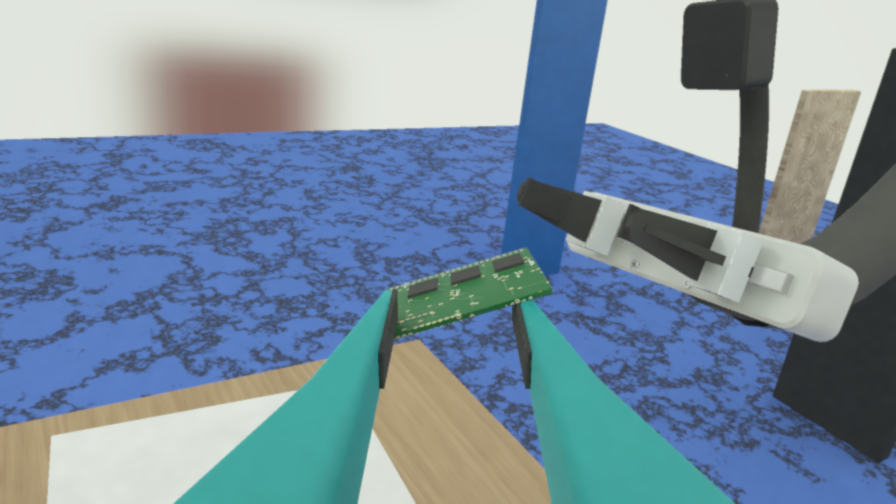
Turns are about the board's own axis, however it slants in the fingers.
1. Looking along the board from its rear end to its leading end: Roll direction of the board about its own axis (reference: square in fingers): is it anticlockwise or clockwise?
Anticlockwise
